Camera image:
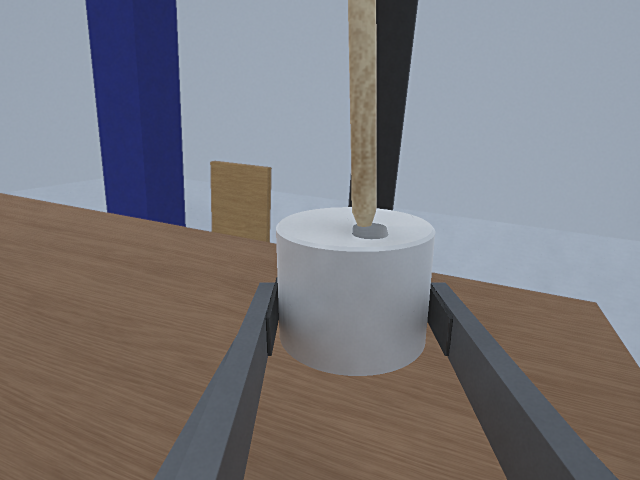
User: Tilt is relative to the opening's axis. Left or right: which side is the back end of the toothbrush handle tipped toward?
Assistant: Left
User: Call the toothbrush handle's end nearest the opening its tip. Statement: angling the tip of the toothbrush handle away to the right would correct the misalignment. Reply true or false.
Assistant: false
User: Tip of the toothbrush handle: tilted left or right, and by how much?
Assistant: Right by 3°
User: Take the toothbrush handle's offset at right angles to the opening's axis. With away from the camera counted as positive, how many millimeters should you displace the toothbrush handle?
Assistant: 2.3 mm
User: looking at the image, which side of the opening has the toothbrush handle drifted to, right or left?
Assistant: left
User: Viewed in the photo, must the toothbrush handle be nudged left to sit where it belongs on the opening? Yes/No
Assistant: No
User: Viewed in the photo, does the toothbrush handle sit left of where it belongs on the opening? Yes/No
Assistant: Yes
